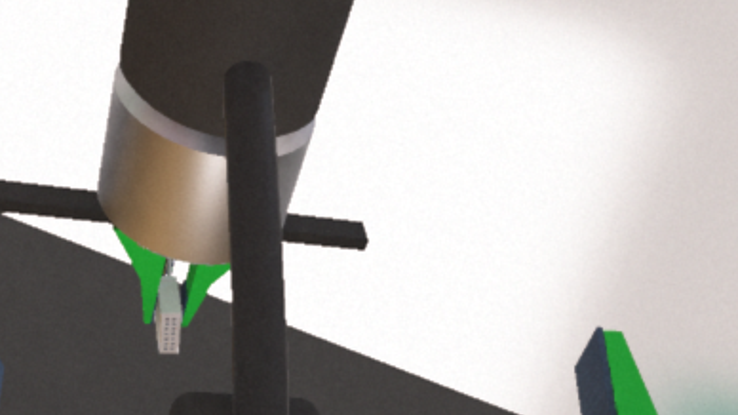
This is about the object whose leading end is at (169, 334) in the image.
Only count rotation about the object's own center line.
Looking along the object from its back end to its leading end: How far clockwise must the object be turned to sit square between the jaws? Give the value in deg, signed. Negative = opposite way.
-7.4

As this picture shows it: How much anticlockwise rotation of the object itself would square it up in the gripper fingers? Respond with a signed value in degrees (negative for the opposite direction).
-7.4

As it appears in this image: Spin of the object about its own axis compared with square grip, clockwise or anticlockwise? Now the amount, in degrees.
Anticlockwise, 7.4 degrees
